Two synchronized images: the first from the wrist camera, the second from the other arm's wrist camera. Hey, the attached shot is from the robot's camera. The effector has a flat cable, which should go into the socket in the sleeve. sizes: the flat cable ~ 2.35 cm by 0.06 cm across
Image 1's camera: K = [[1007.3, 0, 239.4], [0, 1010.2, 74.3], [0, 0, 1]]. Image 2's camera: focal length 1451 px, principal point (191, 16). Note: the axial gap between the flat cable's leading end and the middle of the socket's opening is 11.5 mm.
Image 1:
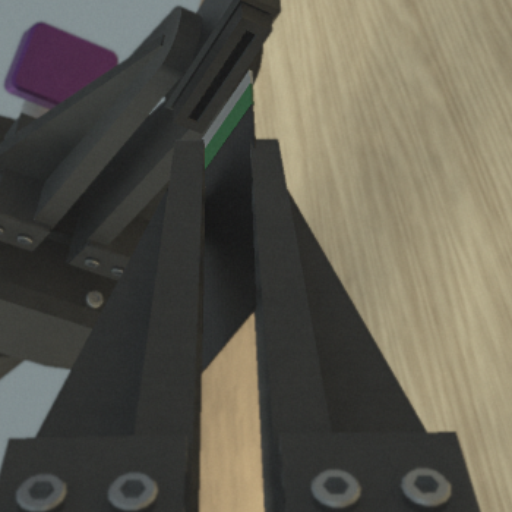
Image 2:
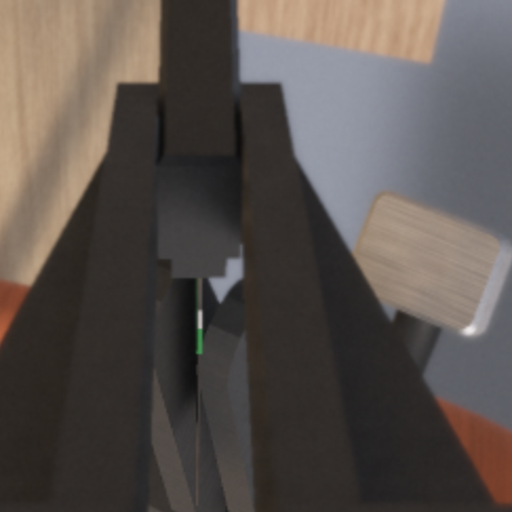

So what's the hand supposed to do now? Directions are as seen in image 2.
It's lined up and straight, so guide it straight in.
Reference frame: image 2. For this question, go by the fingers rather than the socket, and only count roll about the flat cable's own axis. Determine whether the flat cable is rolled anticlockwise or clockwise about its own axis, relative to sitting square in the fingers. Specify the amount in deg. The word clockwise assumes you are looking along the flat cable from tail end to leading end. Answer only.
clockwise, 29°
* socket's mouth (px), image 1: (221, 78)
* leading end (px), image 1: (220, 114)
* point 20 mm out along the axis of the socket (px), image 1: (221, 144)
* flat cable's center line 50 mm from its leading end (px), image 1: (224, 323)
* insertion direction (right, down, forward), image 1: [-0.02, -0.61, 0.79]
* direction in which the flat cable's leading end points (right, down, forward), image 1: [-0.03, -0.61, 0.80]
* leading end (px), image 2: (200, 239)
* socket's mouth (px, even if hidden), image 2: (198, 185)
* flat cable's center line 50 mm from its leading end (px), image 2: (197, 430)
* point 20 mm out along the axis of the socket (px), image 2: (198, 277)
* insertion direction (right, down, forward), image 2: [0.00, -0.72, -0.69]
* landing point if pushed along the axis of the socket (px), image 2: (200, 185)
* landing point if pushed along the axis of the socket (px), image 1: (220, 77)
